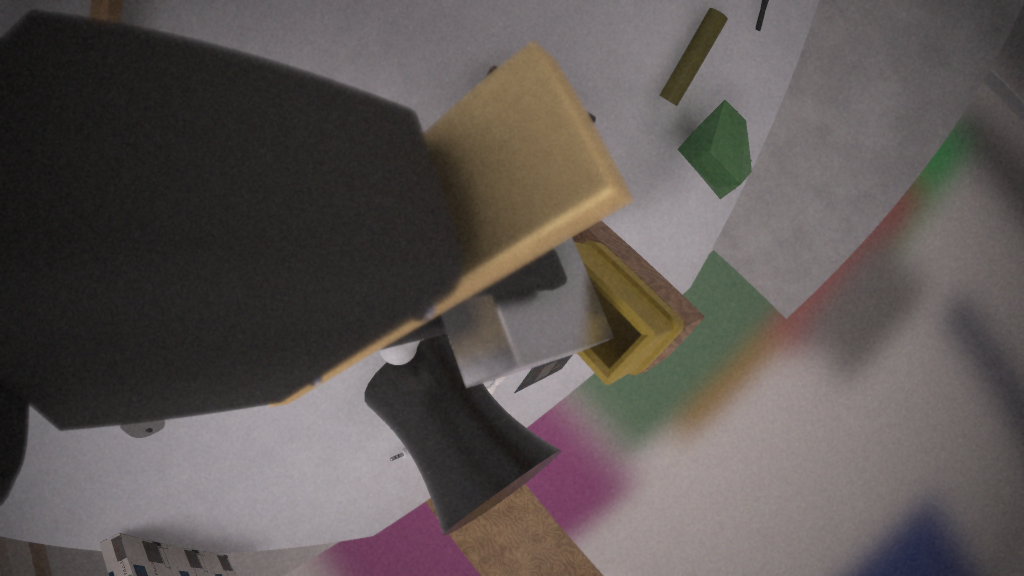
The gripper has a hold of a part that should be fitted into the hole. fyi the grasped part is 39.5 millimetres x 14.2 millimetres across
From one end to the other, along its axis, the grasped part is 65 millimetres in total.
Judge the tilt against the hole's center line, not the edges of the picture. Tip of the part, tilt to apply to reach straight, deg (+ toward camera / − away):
5°

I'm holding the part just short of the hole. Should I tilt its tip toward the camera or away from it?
Toward the camera.

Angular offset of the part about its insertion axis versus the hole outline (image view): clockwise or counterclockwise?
clockwise

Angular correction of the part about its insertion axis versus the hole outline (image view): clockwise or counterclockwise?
counterclockwise

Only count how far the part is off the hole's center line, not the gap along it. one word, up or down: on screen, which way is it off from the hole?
up

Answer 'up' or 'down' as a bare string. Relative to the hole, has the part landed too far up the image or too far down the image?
up

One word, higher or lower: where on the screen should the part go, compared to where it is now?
lower

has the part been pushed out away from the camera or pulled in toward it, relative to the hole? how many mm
pushed out away from the camera, 1 mm

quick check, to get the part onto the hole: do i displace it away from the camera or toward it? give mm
toward the camera, 1 mm
